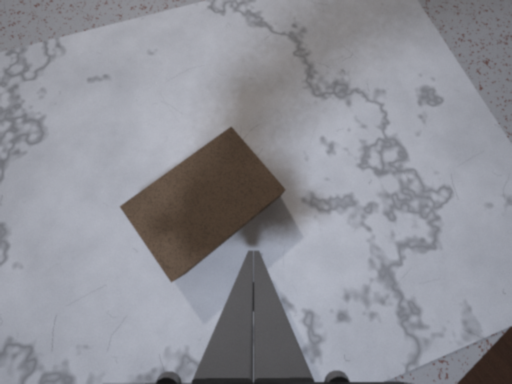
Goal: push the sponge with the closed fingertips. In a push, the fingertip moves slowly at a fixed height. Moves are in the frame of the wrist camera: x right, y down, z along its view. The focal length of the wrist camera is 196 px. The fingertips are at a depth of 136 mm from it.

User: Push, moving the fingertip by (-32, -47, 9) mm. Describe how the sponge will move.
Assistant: It slides, and turns counterclockwise by about 15° (seen from above).

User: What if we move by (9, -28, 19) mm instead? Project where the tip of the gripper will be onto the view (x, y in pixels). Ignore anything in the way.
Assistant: (265, 212)

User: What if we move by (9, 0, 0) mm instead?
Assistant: (266, 256)

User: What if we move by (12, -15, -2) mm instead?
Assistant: (271, 234)

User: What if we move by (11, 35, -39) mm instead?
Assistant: (275, 351)

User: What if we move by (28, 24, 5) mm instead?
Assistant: (292, 287)

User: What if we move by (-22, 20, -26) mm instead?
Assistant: (215, 306)

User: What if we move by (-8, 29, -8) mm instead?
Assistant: (240, 304)
